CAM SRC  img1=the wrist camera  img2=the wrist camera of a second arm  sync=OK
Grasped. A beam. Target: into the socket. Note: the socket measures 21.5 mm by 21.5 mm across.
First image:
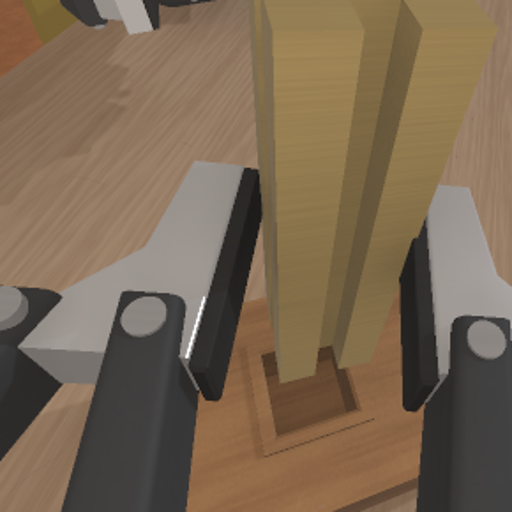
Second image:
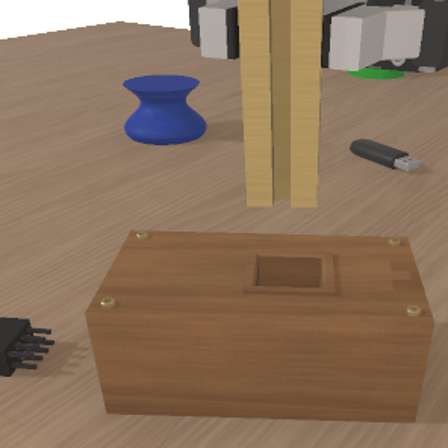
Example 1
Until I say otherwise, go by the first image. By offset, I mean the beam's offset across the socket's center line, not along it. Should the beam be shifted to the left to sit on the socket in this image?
Yes
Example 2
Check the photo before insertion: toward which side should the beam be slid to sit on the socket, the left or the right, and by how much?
The left, 1.3 mm
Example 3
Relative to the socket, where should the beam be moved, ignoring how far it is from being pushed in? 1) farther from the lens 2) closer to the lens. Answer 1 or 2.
2
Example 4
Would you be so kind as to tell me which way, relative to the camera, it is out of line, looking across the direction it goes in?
Away from the camera
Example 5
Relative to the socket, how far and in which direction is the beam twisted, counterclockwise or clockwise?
It's twisted 3° clockwise.
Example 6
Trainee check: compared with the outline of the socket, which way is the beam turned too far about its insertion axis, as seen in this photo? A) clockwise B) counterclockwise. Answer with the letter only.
A
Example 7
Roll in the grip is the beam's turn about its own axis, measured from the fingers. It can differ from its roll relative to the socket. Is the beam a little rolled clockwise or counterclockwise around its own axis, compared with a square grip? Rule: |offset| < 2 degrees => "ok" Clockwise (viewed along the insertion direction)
counterclockwise
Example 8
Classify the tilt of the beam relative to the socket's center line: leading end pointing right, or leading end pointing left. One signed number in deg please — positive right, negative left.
-1
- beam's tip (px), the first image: [316, 329]
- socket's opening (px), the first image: [308, 380]
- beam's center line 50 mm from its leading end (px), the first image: [335, 184]
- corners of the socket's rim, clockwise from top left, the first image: [260, 353], [335, 333], [357, 408], [276, 435]
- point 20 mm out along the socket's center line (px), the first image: [309, 352]
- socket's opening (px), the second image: [289, 269]
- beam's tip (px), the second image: [284, 193]
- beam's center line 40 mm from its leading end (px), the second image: [283, 44]
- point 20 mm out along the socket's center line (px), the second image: [291, 211]
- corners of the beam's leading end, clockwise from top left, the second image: [254, 181], [318, 182], [316, 207], [247, 206]
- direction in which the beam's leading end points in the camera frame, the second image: [0.01, 0.80, 0.60]
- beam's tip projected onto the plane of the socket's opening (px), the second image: [283, 272]
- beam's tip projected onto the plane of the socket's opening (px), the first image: [313, 369]
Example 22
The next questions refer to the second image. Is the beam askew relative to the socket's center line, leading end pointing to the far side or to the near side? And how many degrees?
0 degrees
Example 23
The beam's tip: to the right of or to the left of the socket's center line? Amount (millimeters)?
left, 2.1 mm
